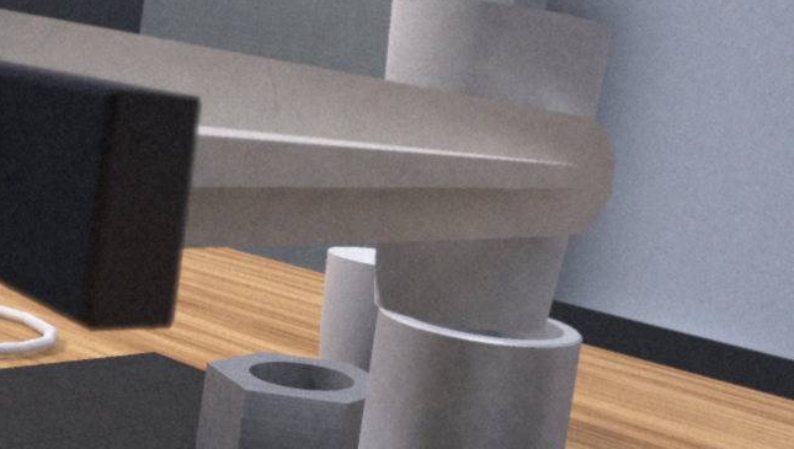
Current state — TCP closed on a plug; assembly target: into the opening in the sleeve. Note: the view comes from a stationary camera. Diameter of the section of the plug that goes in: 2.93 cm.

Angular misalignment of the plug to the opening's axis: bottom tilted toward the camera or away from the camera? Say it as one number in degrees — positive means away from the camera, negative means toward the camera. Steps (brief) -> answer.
If it were straight, the plug would be seen about 80° from end-on
It's seen about 82° from end-on
Its rear end leans 82 - 80 = 2° away from the camera, so its bottom points toward the camera
Answer: -2

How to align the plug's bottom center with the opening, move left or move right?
Right

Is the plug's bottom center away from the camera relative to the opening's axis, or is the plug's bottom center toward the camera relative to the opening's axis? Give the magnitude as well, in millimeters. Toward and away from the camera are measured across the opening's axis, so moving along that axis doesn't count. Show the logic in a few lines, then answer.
Bottom at (459, 313), opening at (480, 319)
Gap along the axis ≈ 7.9 mm
Pushed straight in, it lands at (451, 367)
Its miss has a component of 51.9 px toward the camera
Scale that way ≈ 1.23 px/mm
Offset = 51.9 / 1.23 = 42.2 mm
Answer: Toward, 42.2 mm
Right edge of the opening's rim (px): (564, 332)
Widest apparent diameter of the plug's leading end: 172 px
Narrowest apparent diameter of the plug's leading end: 25 px
